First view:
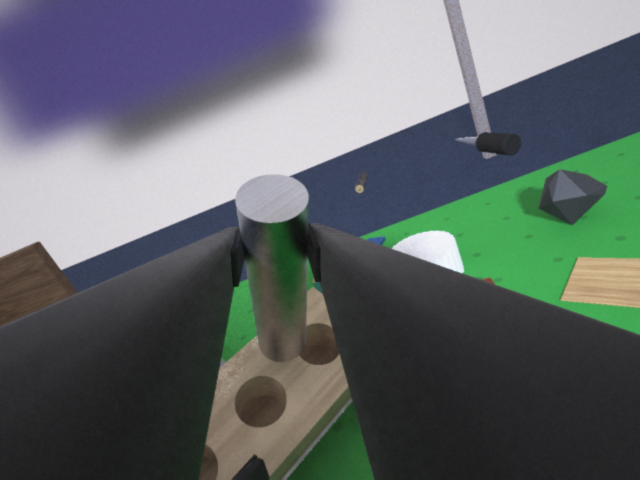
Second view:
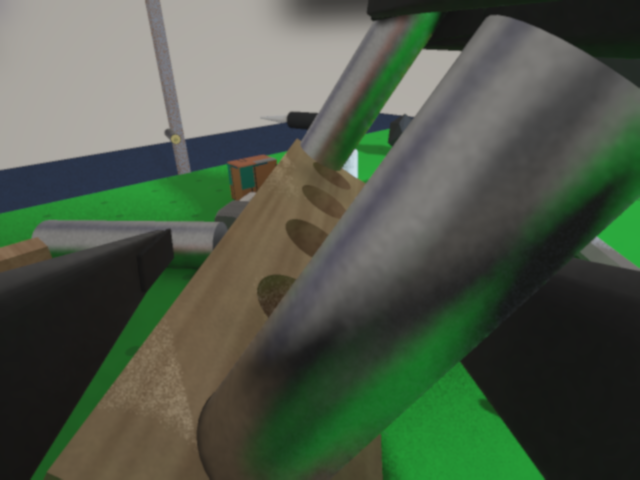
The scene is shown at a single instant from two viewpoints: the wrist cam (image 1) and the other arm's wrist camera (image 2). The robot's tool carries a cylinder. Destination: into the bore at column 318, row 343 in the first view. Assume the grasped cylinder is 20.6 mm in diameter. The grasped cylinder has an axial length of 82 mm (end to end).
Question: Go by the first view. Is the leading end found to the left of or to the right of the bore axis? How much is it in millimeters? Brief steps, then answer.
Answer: Leading end at [282, 339], bore at [318, 343]
Gap along the axis ≈ 8.4 mm
Pushed straight in, it lands at [282, 349]
Its miss has a component of 35.6 px to the left
Scale that way ≈ 2.22 px/mm
Offset = 35.6 / 2.22 = 16.0 mm
Answer: Left, 16.0 mm
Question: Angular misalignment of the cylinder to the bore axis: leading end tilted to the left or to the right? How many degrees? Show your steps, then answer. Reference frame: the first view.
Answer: Leading end at [282, 339]
50 mm back along its center line: [277, 267]
If it were straight, that would be at [279, 266]
The difference has a component of 2.3 px to the left
At about 2.95 px/mm, that's 2.3 / 2.95 = 0.8 mm
Its tail end leans asin(0.8 / 50) = 1° that way, so its leading end points to the right
Answer: Right, 1 deg
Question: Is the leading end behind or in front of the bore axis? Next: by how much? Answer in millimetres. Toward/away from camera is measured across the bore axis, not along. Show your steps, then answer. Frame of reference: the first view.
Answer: The first view: leading end at [282, 339], bore at [318, 343]
The second view: leading end at [321, 156], bore at [332, 175]
Let g be the gap along the axis, d the offset away from the first view's camera, and s the offset to the right in the first view
s ≈ -16.0 mm
In the first view it looks 0.0 mm out along the axis: 0.48 g + 0.87 d + 0.08 s = 0.0
In the second view it looks 4.2 mm out along the axis: 0.96 g + 0.19 d + 0.2 s = 4.2
Solving: g = 8.3 mm, d = -3.1 mm
Answer: In front, 3.1 mm
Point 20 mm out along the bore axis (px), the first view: [320, 319]
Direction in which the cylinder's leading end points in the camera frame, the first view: [-0.03, 0.68, 0.74]
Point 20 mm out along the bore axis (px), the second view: [356, 139]
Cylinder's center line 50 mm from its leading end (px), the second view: [391, 44]
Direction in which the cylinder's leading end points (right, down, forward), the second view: [-0.52, 0.74, 0.43]
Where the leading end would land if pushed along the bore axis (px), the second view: [310, 172]
